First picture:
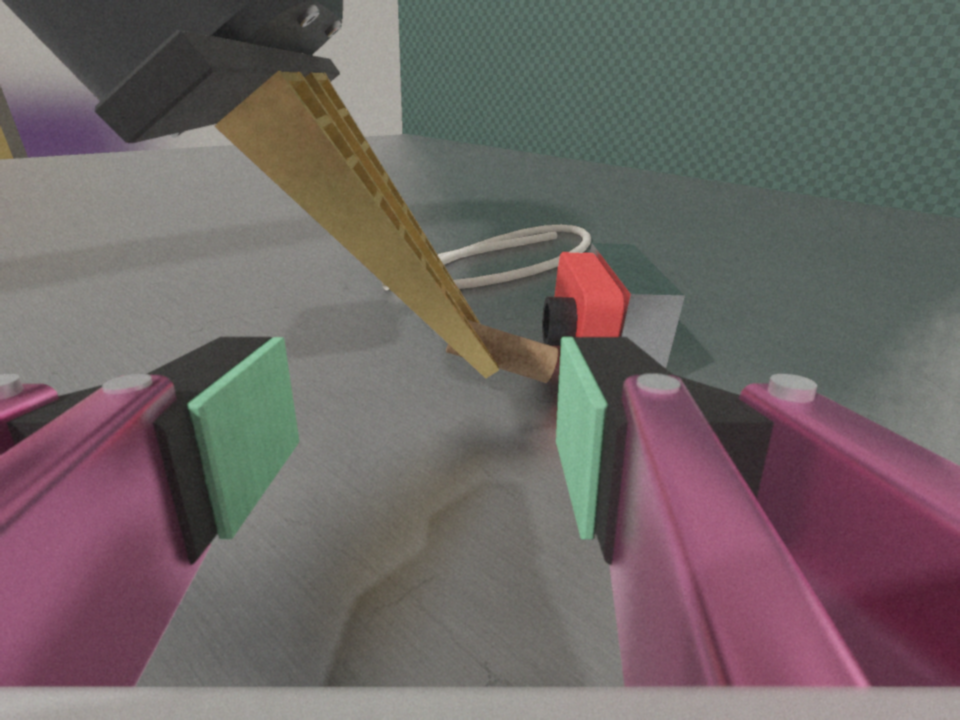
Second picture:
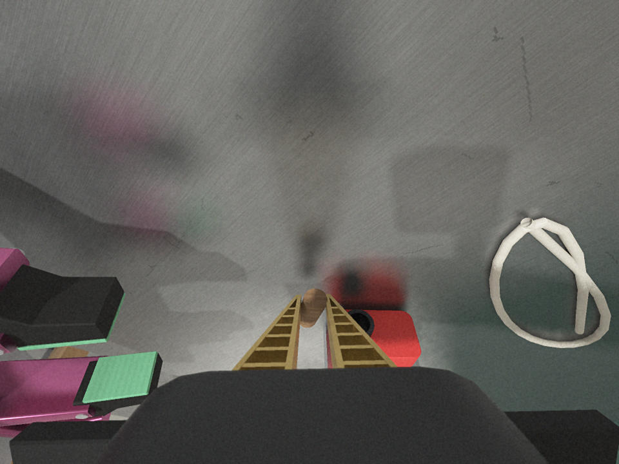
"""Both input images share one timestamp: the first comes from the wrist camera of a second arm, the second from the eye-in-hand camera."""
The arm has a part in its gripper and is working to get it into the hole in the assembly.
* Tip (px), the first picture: [550, 365]
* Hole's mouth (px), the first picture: [546, 321]
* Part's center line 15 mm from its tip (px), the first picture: [508, 352]
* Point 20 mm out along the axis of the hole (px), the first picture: [495, 319]
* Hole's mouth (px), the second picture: [358, 322]
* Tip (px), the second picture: [307, 317]
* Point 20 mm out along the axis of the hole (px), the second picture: [364, 305]
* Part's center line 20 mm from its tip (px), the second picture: [311, 308]
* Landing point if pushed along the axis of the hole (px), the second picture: [306, 320]
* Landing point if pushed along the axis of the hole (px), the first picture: [559, 365]
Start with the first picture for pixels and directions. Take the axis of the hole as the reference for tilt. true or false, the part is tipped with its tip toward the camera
false
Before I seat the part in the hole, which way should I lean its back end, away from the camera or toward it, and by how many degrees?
Away from the camera, by 2.8 degrees.
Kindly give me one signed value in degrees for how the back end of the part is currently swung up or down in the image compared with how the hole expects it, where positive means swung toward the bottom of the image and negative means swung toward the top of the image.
-16.0°
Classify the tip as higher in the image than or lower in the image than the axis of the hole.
Lower
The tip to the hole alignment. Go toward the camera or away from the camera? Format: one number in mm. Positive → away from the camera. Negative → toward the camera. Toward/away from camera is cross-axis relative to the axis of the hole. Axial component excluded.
+28.1
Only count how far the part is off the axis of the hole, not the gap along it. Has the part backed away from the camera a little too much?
No
